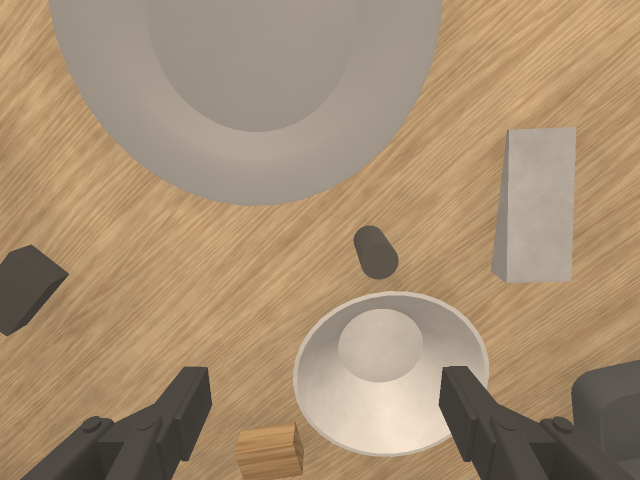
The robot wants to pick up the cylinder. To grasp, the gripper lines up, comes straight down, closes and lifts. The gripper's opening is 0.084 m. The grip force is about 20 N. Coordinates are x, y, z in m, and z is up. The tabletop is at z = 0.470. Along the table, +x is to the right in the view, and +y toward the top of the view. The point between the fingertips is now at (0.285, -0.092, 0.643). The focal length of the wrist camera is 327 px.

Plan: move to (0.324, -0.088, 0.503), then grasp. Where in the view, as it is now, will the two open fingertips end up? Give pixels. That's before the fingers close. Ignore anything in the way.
(320, 254) and (429, 254)

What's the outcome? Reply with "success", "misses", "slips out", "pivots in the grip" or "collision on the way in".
success

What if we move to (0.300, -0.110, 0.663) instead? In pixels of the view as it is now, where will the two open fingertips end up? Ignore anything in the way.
(241, 475) and (503, 475)

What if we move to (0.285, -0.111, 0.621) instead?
(230, 386) and (417, 386)

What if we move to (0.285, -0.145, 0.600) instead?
(246, 412) and (402, 412)

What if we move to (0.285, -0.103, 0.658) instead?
(198, 447) and (452, 447)
